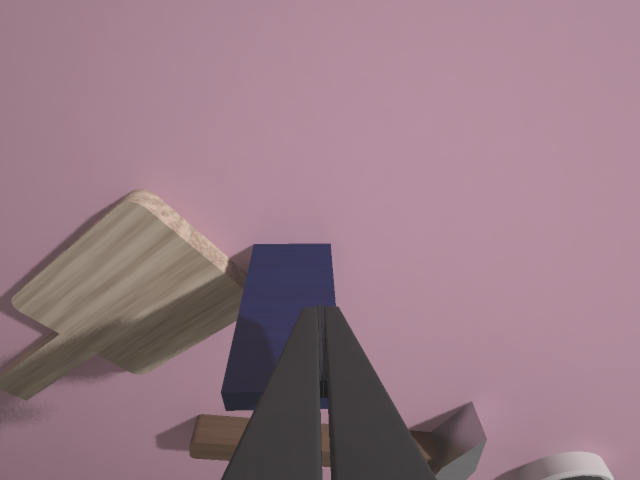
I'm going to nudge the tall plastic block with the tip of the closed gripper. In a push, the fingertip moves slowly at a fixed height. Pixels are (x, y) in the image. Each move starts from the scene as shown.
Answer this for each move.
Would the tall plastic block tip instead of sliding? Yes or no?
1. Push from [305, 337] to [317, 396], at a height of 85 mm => Yes
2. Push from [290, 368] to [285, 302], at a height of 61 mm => Yes
